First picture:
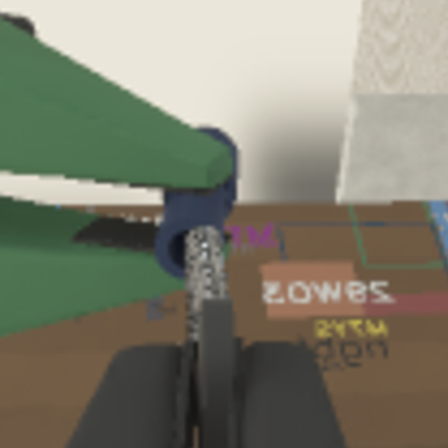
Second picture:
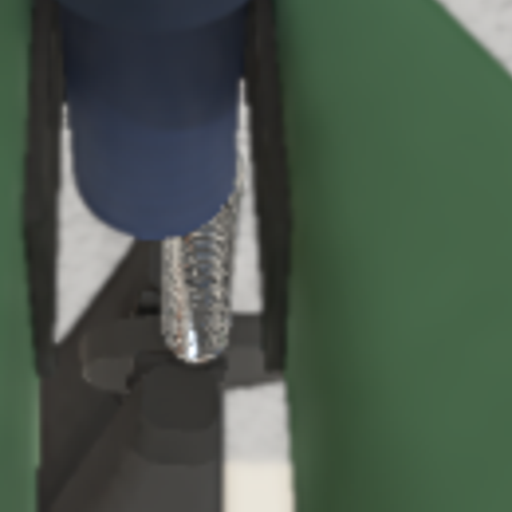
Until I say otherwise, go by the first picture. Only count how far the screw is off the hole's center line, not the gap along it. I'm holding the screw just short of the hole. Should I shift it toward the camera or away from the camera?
I should shift it away from the camera.

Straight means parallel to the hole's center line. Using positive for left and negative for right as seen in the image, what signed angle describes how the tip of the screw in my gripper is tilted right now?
4.5°

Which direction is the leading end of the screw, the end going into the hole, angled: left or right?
left

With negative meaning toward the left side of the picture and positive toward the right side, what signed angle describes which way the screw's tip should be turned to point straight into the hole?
+4.5°

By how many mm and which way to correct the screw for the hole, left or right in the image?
1.8 mm left

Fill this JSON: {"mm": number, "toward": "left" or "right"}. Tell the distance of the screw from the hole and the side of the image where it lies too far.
{"mm": 1.8, "toward": "right"}
